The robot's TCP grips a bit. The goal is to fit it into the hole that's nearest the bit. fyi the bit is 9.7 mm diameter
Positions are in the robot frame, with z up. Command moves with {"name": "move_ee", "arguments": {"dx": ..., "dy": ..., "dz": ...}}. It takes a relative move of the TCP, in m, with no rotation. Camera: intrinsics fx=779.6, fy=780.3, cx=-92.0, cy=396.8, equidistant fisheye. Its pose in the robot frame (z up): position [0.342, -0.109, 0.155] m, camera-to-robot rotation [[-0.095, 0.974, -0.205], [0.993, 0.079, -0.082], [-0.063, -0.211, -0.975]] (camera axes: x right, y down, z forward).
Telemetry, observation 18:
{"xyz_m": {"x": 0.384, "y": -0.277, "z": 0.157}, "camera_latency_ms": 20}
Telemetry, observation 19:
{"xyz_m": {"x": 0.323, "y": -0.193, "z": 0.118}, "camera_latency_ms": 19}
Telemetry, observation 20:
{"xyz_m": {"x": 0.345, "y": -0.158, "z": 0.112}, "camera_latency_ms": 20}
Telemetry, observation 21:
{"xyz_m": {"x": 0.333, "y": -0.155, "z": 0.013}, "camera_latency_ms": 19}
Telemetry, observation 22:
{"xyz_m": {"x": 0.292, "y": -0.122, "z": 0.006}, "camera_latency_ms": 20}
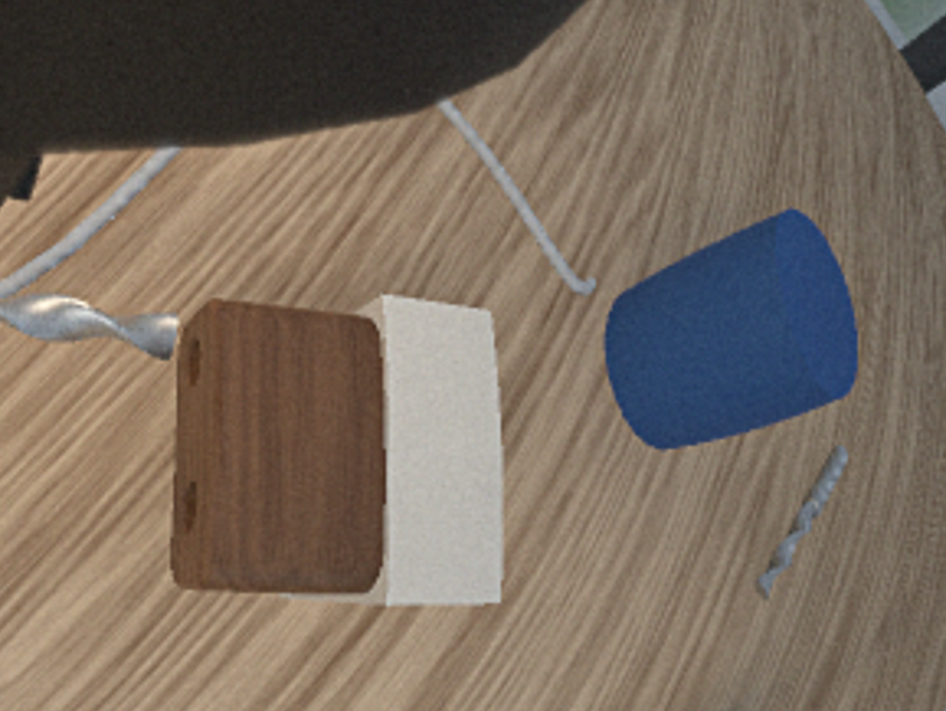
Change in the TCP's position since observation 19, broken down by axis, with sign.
{"x": -0.031, "y": 0.071, "z": -0.112}

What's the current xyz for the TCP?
{"x": 0.292, "y": -0.122, "z": 0.006}
